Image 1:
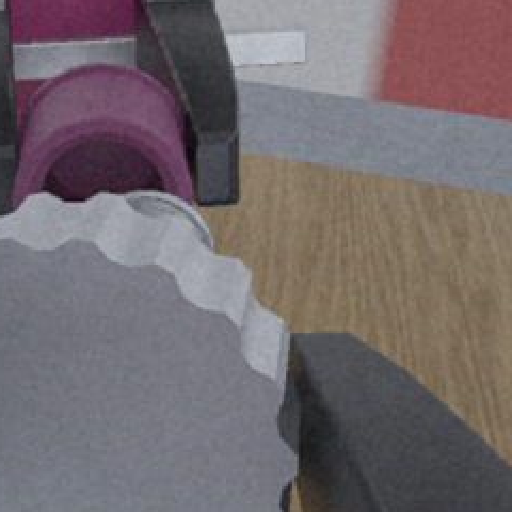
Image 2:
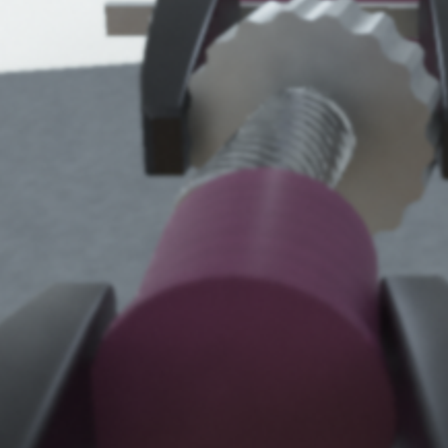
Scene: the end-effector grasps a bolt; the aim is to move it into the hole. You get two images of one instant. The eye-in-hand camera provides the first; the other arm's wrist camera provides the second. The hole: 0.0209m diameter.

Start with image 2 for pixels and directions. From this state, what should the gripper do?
Swing the bolt's rear end 12 degrees left and 4 degrees farther from the camera, pivoting on its tip. Shift the bolt 6.5 mm right and 3.8 mm closer to the camera. Then push it straight in.
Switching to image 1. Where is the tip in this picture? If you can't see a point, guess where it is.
[151, 249]
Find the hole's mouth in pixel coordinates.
[103, 204]
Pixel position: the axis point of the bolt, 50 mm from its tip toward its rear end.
[72, 430]
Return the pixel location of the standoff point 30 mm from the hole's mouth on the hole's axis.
[104, 285]
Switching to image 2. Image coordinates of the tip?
[227, 236]
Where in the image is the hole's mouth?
[267, 268]
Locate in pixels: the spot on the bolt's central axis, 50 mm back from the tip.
[317, 119]
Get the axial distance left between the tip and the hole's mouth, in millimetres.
13.6 mm
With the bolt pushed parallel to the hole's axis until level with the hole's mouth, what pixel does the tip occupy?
[214, 282]
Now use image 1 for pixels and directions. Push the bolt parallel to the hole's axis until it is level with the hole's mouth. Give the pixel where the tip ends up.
[147, 215]
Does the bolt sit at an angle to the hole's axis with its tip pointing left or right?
right
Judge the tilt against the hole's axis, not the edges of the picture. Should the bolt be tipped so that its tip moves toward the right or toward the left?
Its tip should move toward the left.
